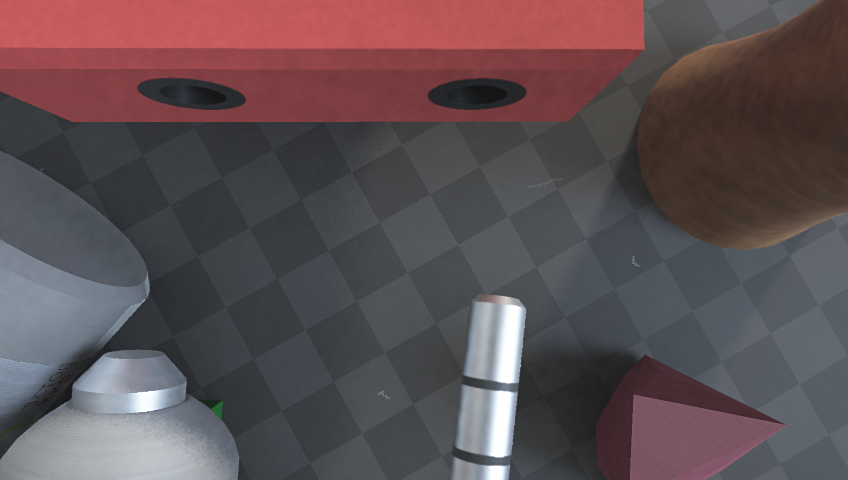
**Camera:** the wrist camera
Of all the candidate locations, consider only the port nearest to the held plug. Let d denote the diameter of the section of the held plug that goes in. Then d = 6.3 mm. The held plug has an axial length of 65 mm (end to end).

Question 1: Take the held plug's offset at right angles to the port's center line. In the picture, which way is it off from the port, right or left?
right
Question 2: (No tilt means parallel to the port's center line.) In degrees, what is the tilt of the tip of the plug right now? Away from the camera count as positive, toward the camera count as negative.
+7.4°
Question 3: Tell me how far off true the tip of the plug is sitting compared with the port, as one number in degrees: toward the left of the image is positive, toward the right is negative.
-7.2°
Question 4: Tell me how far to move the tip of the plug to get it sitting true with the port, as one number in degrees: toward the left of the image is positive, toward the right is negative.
7.2°
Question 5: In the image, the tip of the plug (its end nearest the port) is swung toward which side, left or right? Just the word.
right
